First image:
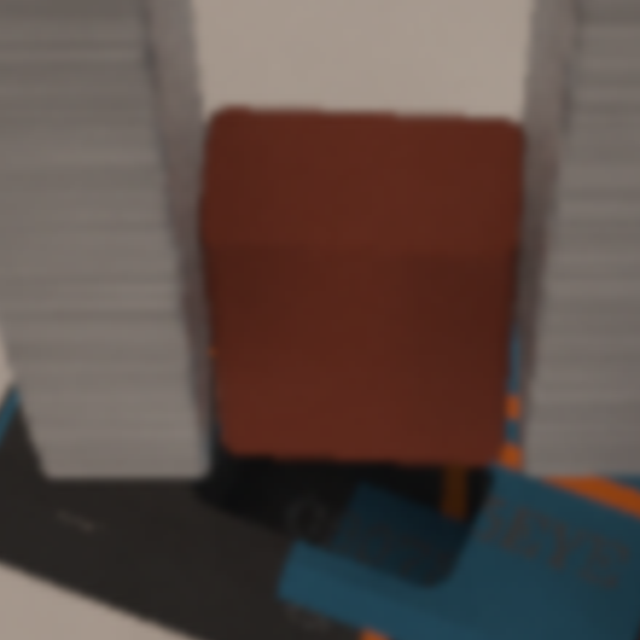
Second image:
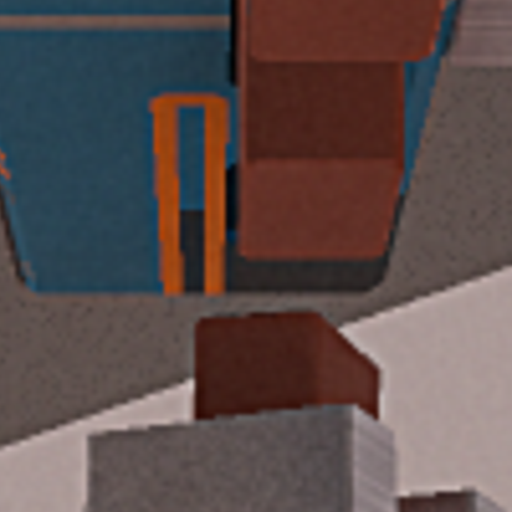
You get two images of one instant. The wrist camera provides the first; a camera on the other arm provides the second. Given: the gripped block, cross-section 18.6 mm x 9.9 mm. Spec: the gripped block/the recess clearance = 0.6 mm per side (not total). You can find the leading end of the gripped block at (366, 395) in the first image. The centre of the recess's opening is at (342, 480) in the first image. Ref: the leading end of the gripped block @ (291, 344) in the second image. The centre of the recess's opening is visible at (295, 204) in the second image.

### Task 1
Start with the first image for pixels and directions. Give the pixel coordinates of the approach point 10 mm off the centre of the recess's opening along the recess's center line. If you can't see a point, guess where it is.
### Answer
(340, 408)
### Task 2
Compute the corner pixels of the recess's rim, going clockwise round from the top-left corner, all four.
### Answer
(246, 368), (503, 464), (442, 596), (181, 496)
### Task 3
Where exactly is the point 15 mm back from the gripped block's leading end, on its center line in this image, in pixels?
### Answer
(363, 262)
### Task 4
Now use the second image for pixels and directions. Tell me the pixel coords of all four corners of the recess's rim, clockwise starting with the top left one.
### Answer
(226, 159), (374, 159), (357, 244), (224, 244)
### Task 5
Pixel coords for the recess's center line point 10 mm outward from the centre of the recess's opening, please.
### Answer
(296, 325)
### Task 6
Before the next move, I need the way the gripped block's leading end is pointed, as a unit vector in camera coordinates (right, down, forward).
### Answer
[0.03, -0.98, 0.19]
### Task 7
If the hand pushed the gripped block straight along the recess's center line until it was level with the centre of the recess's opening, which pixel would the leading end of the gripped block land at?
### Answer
(289, 197)
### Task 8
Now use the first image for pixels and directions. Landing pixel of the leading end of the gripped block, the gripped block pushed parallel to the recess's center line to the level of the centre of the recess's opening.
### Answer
(366, 482)
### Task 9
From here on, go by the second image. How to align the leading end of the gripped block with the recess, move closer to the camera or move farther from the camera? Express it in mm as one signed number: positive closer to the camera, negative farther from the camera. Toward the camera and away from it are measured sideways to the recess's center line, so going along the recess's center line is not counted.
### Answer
-2
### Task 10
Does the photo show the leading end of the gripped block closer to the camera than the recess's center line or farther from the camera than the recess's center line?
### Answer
closer
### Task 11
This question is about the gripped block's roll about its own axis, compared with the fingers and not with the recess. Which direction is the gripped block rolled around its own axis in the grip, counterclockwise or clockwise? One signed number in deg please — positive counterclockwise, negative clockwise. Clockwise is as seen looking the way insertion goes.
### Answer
-4
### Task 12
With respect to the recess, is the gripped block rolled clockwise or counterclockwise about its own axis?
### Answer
counterclockwise
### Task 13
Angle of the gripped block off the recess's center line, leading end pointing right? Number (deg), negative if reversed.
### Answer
2
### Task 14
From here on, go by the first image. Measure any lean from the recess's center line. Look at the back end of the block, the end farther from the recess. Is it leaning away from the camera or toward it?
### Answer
Away
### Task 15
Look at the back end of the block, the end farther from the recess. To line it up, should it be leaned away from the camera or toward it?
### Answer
Toward it
